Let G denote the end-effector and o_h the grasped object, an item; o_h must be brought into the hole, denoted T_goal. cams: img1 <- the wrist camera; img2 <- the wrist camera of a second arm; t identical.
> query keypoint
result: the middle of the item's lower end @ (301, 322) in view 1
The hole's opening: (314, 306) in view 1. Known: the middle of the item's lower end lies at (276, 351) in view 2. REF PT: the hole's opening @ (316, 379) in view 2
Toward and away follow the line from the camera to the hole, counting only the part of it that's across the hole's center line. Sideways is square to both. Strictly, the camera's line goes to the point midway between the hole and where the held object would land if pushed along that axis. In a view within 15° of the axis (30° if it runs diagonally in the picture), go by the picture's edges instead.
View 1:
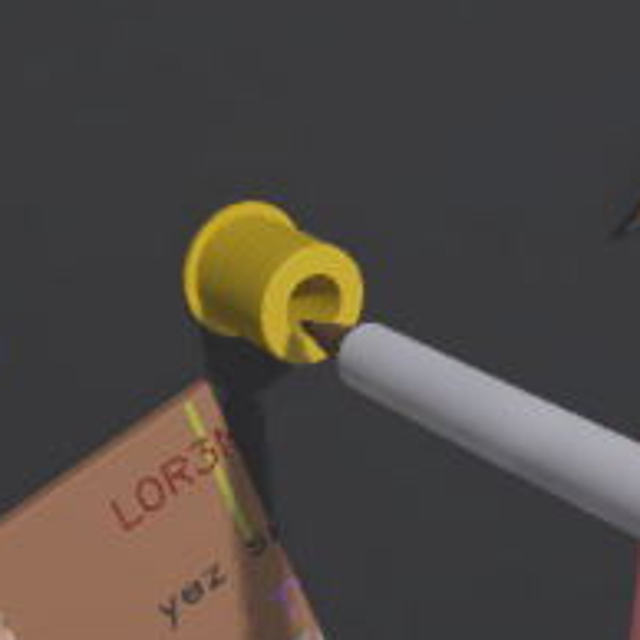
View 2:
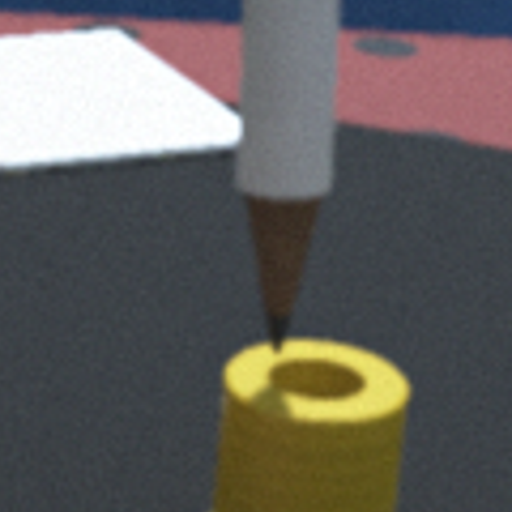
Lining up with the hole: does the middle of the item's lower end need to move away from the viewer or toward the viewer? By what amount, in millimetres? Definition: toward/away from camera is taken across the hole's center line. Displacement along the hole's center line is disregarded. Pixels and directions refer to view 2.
0 mm
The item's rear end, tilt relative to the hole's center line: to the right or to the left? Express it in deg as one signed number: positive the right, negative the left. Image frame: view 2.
-3
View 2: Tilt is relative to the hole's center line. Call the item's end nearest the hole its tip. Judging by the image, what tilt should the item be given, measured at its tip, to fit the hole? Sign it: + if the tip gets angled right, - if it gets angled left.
-3°
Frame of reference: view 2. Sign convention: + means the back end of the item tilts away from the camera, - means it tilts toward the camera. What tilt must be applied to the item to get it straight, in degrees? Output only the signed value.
-4
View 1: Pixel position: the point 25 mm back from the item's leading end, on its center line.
(382, 364)
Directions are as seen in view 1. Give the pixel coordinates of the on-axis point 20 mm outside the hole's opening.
(383, 342)
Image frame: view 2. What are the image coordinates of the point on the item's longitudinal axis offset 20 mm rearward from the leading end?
(283, 188)
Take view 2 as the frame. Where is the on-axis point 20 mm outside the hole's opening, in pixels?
(332, 221)
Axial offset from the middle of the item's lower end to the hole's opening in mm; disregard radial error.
3 mm
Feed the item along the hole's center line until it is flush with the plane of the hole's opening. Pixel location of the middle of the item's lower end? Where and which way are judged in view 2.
(274, 375)
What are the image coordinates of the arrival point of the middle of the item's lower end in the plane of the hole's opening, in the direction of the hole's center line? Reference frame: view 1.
(291, 317)
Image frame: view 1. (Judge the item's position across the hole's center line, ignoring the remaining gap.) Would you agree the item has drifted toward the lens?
Yes
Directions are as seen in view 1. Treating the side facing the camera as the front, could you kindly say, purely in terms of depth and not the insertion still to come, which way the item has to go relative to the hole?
Toward the back
